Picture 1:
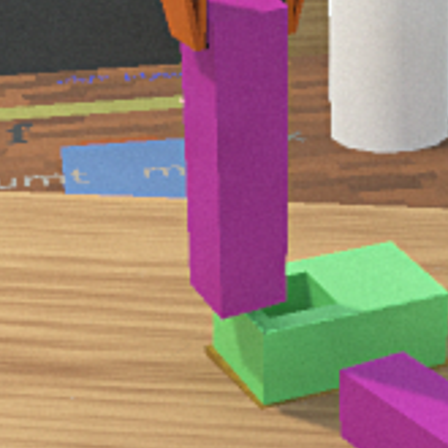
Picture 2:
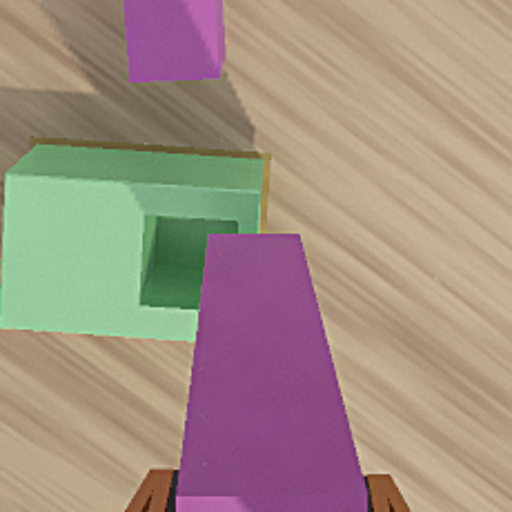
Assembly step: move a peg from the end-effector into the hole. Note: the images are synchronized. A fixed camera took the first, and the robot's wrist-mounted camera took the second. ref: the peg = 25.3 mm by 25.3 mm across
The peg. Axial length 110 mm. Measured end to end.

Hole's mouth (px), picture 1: [287, 294]
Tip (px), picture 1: [238, 292]
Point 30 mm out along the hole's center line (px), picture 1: [288, 217]
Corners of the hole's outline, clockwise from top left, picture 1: [238, 285], [305, 271], [338, 303], [268, 318]
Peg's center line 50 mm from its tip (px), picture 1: [235, 166]
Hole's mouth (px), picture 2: [188, 263]
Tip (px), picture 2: [253, 279]
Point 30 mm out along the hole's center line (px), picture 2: [173, 319]
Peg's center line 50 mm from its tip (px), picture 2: [258, 368]
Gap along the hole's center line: 4 mm
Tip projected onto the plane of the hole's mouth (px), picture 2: [253, 272]
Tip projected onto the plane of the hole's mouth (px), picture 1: [238, 303]

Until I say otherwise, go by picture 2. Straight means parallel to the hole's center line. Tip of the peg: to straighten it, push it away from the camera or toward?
Toward

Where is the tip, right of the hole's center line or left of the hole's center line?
Right

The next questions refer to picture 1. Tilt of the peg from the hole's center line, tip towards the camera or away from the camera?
Away

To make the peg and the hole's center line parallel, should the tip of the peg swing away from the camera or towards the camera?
Towards

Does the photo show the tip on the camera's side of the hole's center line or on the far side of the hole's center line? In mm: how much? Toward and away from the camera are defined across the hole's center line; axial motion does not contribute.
Camera's side, 7 mm
